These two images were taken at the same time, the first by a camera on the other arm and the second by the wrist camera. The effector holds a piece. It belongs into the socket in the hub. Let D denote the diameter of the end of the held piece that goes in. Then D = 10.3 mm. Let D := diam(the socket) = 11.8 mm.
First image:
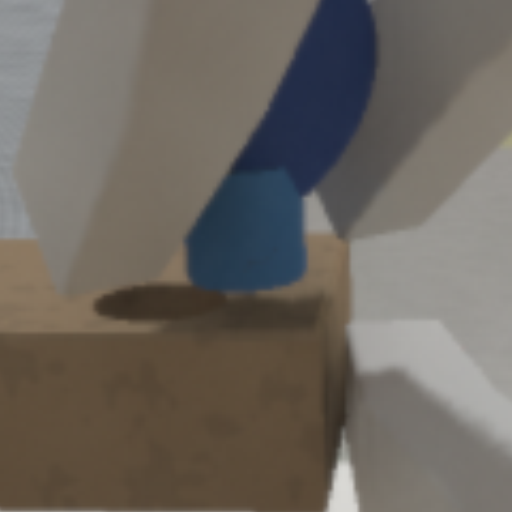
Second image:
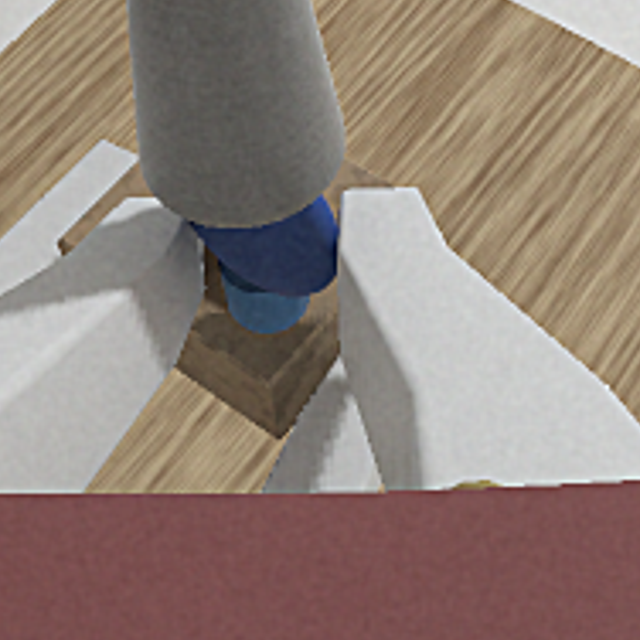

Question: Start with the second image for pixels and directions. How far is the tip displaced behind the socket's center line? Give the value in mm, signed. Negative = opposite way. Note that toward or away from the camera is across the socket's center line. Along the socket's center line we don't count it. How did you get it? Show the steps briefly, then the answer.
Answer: The second image: tip at (268, 299), socket at (226, 274)
The first image: tip at (247, 276), socket at (159, 301)
Let g be the gap along the axis, d the offset away from the second image's camera, and s the offset to the right in the second image
s ≈ 4.7 mm
In the second image it looks -4.2 mm out along the axis: 0.54 g + 0.84 d - 0.02 s = -4.2
In the first image it looks 1.7 mm out along the axis: 0.96 g + 0.22 d + 0.17 s = 1.7
Solving: g = 2.4 mm, d = -6.4 mm
So: -6.4
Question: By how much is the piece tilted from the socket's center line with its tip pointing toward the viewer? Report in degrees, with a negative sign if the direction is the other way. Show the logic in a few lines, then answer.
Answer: Tip at (268, 299)
50 mm back along its center line: (221, 24)
If it were straight, that would be at (221, 24)
The difference has a component of 0.0 px toward the viewer
At about 7.65 px/mm, that's 0.0 / 7.65 = 0.0 mm
Its back end leans asin(0.0 / 50) = 0° that way
So: 0
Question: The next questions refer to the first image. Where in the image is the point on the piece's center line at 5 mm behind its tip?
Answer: (244, 219)
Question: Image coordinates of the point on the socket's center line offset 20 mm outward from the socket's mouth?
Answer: (143, 74)
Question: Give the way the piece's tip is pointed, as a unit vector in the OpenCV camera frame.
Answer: [0.07, 0.95, 0.30]
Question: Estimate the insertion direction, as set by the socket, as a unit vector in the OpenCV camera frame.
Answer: [0.07, 0.95, 0.30]
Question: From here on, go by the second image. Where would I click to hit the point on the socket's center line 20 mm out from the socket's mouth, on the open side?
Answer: (206, 183)
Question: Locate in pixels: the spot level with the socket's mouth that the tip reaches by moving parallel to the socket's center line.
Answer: (270, 308)
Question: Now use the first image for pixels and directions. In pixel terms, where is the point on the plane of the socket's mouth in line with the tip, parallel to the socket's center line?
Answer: (248, 302)
